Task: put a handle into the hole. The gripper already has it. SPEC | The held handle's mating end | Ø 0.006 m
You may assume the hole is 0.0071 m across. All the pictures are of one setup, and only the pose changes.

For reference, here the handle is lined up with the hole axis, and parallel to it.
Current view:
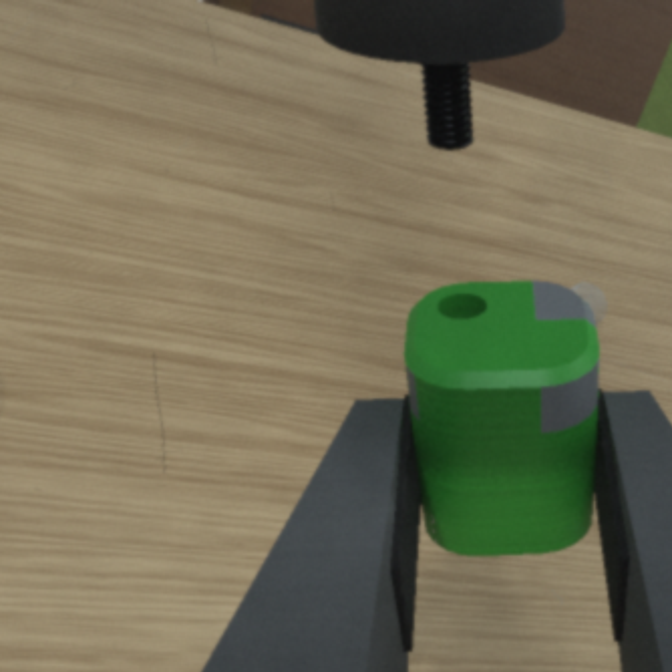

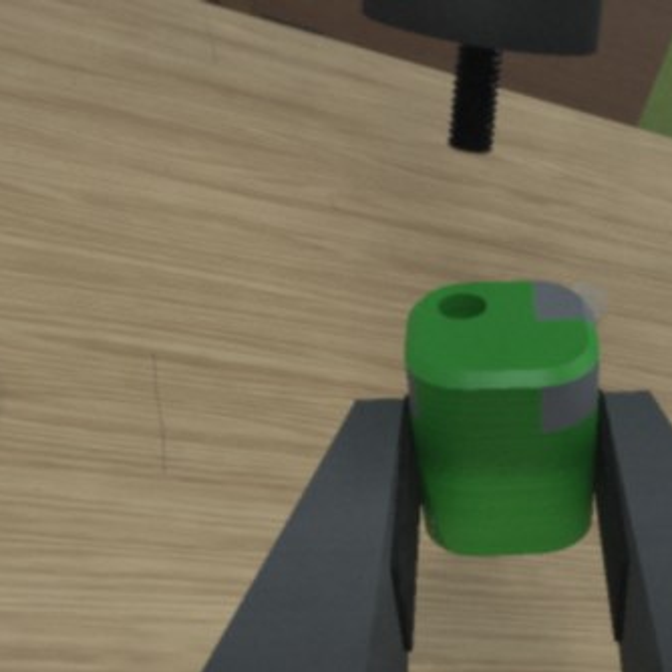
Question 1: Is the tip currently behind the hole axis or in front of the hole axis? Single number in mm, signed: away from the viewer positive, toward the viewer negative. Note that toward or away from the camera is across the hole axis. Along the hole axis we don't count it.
2.1

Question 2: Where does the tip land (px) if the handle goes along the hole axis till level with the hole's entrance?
[478, 297]

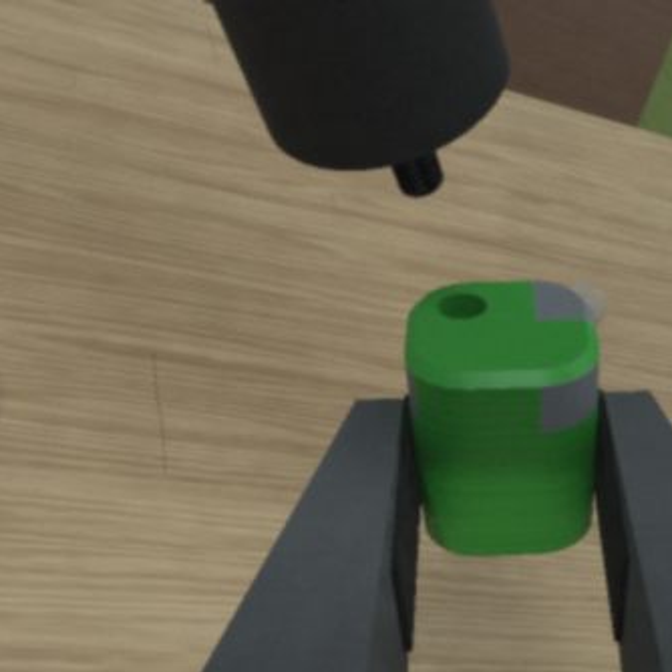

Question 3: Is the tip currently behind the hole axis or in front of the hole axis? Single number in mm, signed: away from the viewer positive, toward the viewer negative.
-3.2

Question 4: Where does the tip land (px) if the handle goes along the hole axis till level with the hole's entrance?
[434, 319]

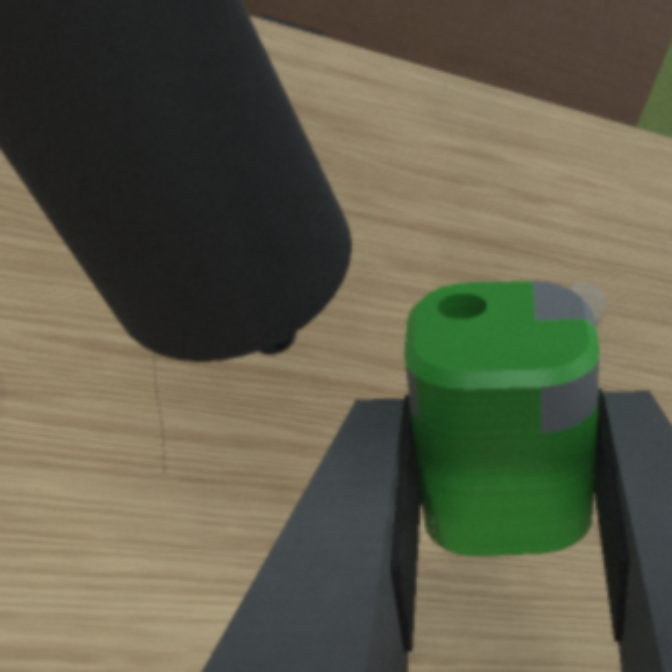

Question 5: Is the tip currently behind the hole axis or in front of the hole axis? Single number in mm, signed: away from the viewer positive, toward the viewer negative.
-7.5

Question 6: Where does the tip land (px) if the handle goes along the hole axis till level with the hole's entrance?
[279, 354]

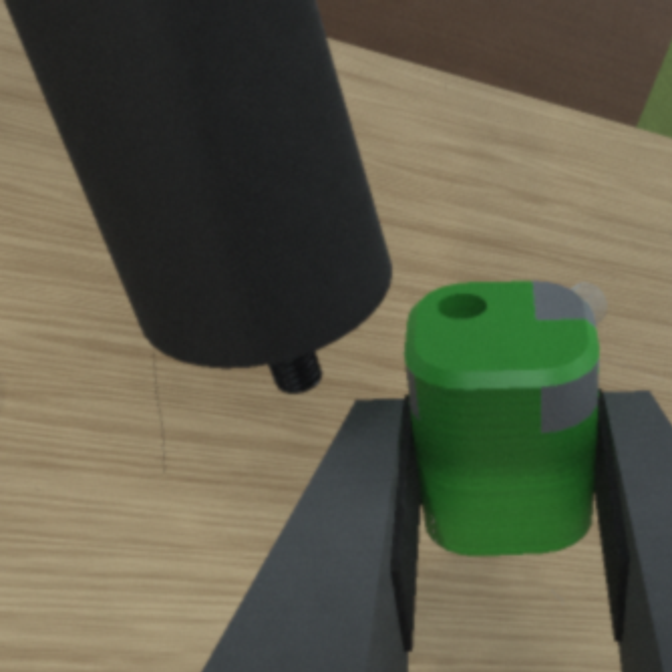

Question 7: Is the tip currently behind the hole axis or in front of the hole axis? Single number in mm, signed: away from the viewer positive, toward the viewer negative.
-16.7

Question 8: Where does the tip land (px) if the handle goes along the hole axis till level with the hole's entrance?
[301, 391]

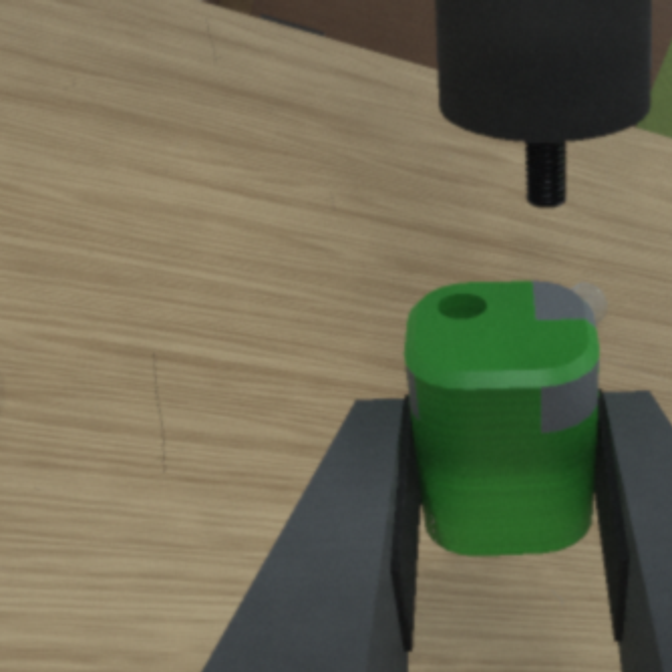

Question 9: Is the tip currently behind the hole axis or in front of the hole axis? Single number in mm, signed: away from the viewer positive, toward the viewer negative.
11.4

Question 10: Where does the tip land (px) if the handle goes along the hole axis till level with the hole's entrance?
[546, 265]

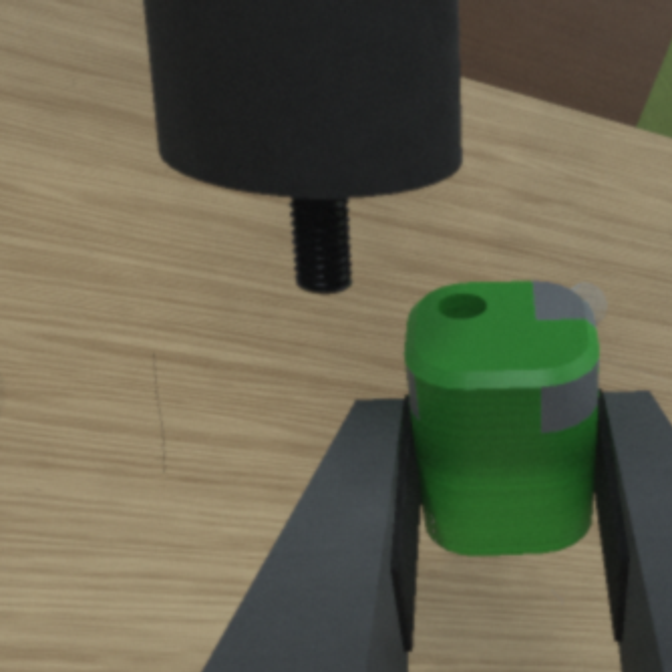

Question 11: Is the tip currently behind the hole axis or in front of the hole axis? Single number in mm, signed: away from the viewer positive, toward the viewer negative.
-26.0

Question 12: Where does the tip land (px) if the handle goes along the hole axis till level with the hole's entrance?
[349, 428]

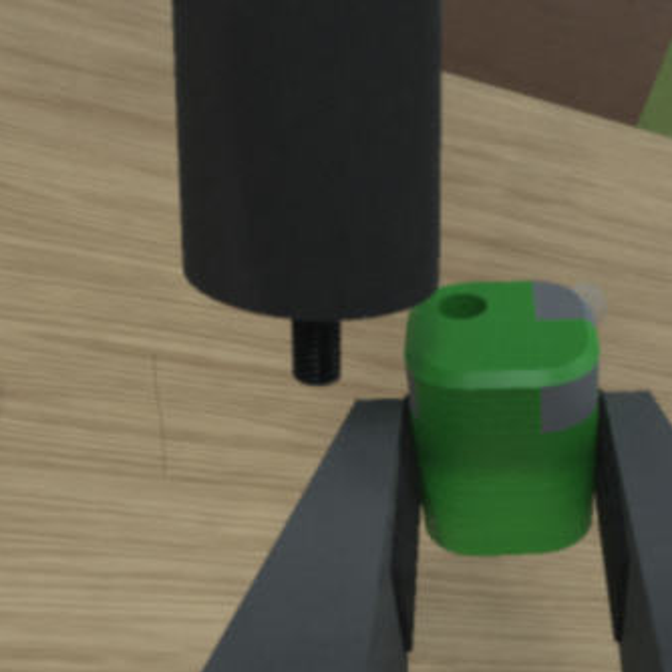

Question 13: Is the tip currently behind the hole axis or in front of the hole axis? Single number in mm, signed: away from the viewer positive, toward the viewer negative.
-17.6

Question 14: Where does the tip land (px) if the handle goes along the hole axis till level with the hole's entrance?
[320, 392]
